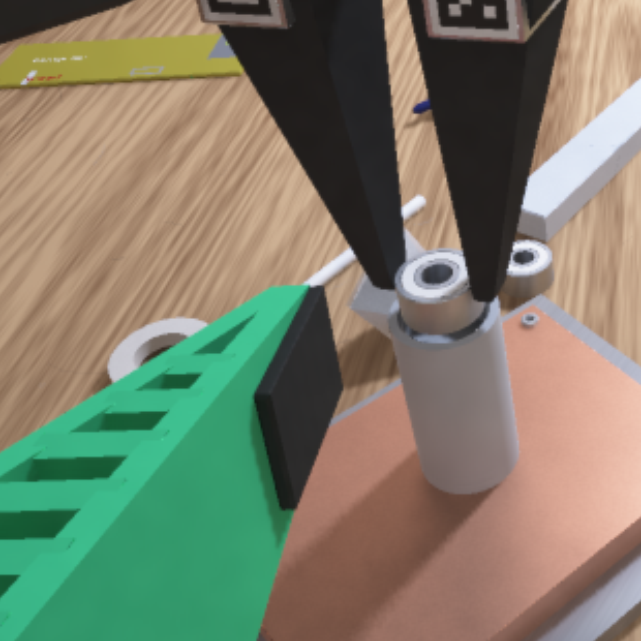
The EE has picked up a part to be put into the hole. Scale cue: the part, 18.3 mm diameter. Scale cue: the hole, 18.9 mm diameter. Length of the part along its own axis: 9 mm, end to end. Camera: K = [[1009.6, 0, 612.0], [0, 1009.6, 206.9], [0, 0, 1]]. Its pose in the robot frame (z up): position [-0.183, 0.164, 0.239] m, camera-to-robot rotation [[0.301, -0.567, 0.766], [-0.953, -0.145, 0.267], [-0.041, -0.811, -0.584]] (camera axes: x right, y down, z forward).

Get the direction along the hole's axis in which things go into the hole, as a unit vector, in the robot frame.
[0.00, 0.00, -1.00]
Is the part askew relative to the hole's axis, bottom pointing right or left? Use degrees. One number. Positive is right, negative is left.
1
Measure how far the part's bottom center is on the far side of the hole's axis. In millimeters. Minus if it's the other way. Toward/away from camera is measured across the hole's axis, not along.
0.0
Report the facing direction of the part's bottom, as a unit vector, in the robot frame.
[0.01, -0.01, -1.00]
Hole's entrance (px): (443, 311)
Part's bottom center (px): (443, 305)
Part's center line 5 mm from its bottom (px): (439, 288)
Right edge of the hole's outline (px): (486, 303)
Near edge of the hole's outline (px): (449, 339)
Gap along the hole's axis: 1.6 mm
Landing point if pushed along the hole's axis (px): (444, 311)
